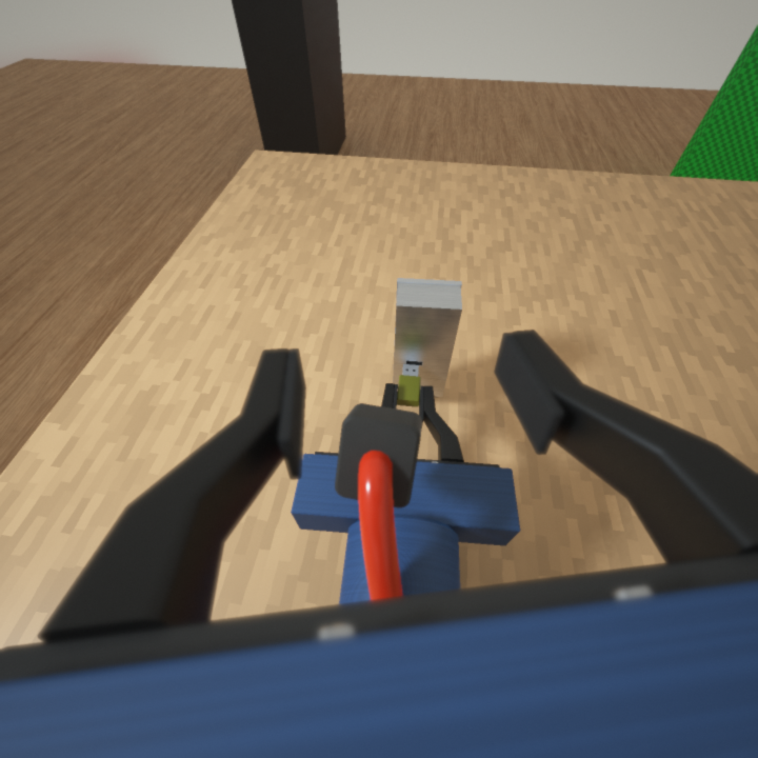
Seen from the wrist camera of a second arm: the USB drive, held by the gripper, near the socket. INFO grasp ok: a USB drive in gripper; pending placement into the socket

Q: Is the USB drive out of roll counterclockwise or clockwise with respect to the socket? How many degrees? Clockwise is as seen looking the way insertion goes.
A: 0 degrees
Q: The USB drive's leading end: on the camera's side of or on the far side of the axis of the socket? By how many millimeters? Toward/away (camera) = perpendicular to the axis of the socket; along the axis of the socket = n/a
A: 2.3 mm to the far side
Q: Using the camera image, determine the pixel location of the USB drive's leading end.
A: (410, 366)
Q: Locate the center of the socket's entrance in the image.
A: (414, 363)
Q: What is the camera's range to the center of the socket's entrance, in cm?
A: 29.5 cm
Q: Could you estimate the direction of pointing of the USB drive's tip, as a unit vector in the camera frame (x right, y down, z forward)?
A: [0.11, -0.79, 0.60]
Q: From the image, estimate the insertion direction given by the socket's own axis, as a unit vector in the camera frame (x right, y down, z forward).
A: [0.08, -0.79, 0.61]
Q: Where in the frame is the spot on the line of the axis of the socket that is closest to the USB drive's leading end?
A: (414, 364)
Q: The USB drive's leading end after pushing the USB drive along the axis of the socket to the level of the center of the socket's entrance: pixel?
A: (410, 364)
